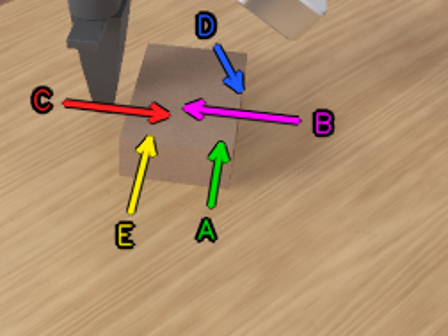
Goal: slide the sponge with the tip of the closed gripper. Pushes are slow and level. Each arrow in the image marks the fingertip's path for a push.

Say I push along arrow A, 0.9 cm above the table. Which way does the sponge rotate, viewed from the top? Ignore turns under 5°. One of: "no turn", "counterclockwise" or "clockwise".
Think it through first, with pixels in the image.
The push goes from (211, 205) to (221, 144).
In the image, it goes mostly up.
The center of mass is at (186, 111). Projected to the push's height, it's at (185, 117).
The push's line passes right of the center of mass.
Pushing up, right of the center of mass, turns it counterclockwise.
Answer: counterclockwise
